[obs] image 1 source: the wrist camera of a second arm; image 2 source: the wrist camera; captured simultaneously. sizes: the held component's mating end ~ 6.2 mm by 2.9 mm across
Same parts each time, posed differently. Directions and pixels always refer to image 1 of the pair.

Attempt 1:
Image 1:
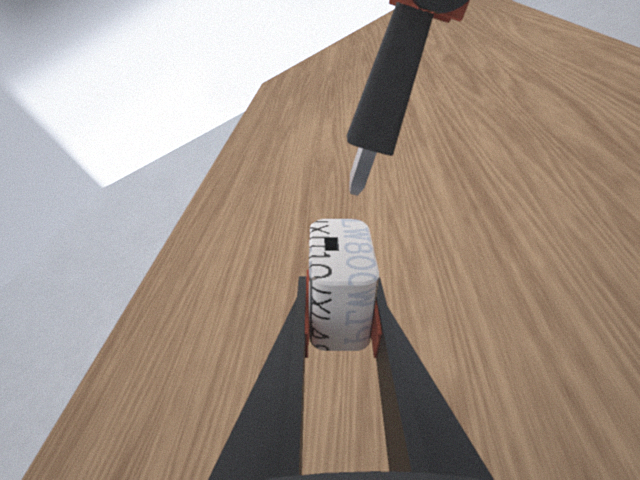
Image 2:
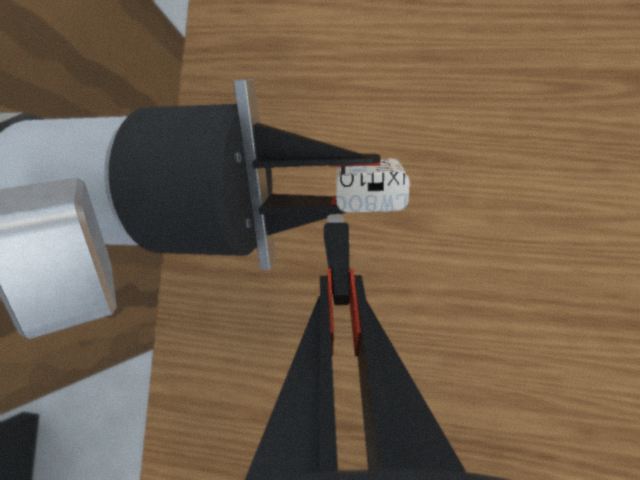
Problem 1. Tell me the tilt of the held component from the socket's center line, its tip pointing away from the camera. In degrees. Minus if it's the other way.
-5
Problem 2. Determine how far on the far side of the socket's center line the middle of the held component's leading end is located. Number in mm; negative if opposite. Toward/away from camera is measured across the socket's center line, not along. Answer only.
-18.1
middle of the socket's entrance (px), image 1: (331, 243)
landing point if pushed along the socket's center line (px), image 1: (346, 284)

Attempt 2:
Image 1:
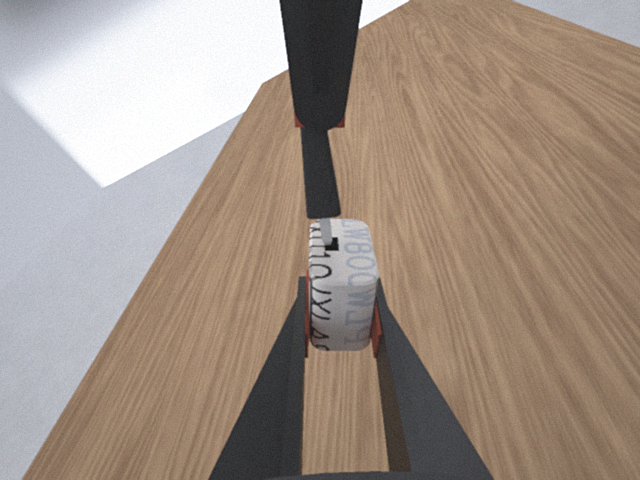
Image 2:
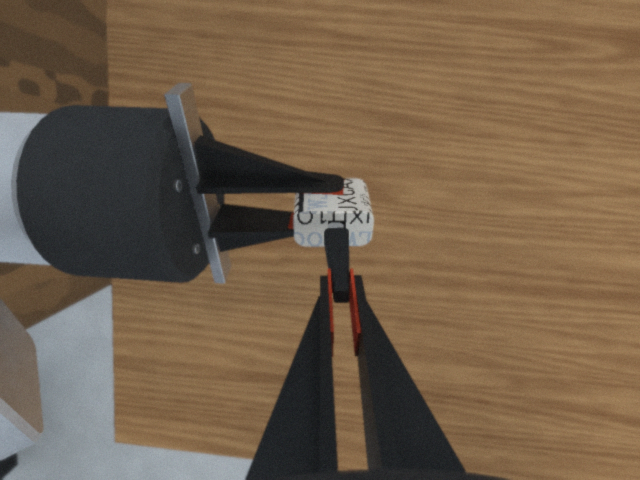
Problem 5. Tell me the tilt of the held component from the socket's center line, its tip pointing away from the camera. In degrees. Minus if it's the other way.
1
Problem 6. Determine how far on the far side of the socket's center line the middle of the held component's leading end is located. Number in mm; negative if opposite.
-0.9
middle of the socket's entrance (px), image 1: (331, 243)
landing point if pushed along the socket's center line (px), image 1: (327, 245)

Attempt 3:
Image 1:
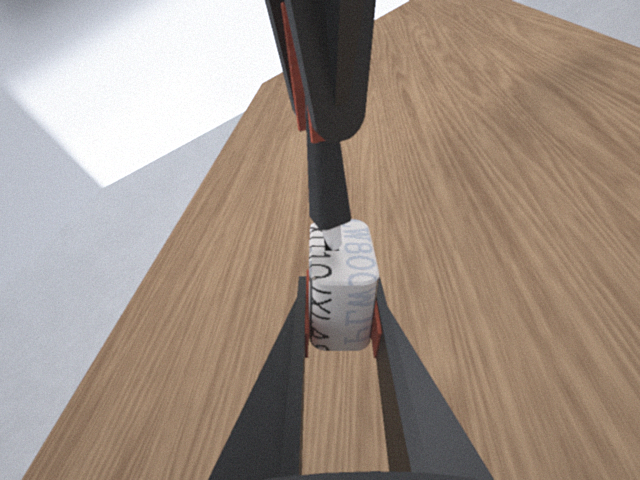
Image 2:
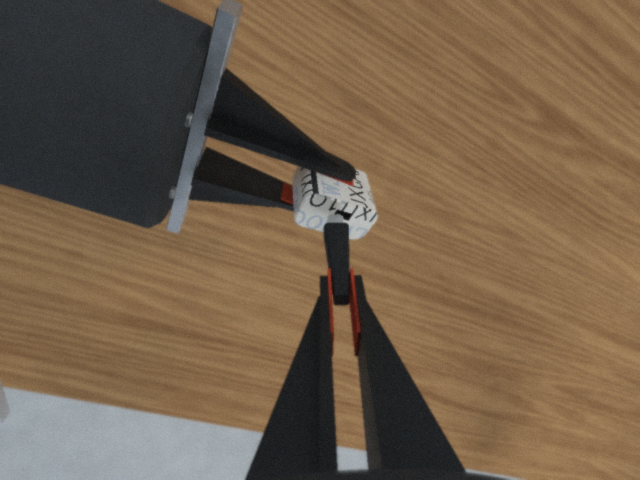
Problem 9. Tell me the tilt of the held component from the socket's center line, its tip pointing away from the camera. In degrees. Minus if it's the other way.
8
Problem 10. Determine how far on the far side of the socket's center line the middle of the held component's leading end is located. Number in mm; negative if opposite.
-3.8
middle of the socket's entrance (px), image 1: (331, 243)
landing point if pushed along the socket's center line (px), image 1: (332, 251)

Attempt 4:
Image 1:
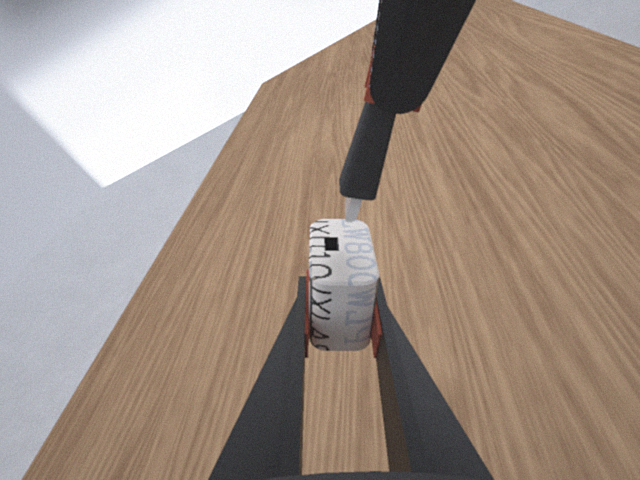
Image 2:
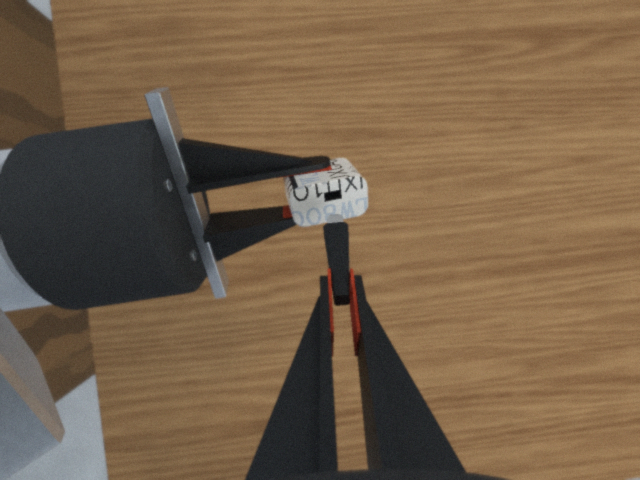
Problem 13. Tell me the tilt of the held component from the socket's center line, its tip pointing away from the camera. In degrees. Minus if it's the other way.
11
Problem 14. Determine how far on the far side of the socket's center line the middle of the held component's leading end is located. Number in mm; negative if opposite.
-1.7
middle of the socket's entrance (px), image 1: (331, 243)
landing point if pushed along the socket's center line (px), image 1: (346, 247)

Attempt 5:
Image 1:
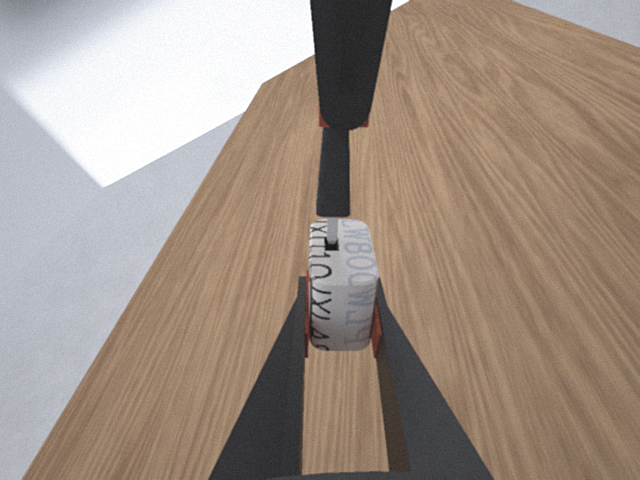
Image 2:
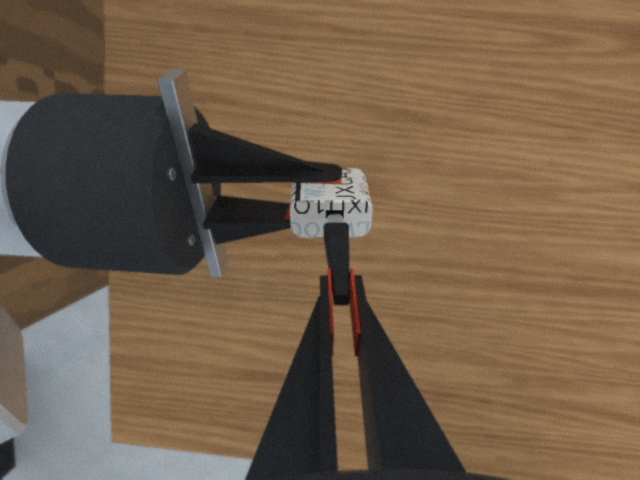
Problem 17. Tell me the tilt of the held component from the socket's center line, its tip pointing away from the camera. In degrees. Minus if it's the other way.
0
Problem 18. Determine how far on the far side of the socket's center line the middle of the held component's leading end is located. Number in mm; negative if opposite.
0.0
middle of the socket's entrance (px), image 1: (331, 243)
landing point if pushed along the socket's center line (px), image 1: (331, 243)

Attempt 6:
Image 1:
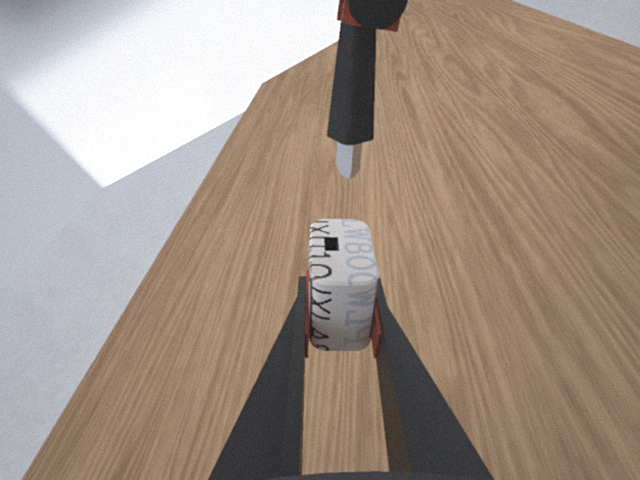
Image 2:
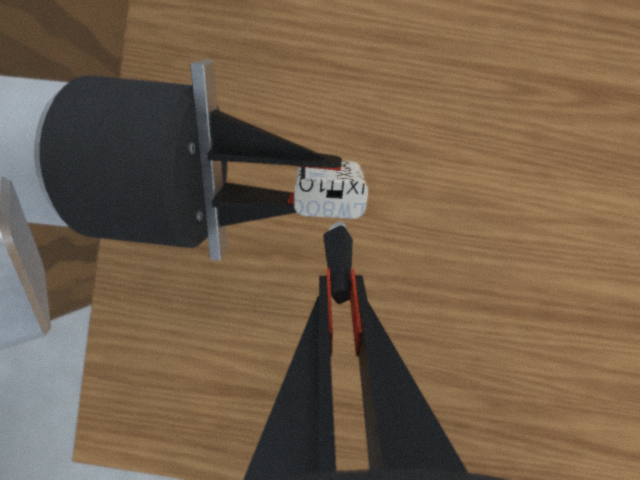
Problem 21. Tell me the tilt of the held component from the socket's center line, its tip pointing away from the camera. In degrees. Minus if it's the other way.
2
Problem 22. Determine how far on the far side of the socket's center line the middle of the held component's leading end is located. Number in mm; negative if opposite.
0.4
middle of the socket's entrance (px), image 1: (331, 243)
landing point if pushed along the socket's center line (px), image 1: (343, 243)
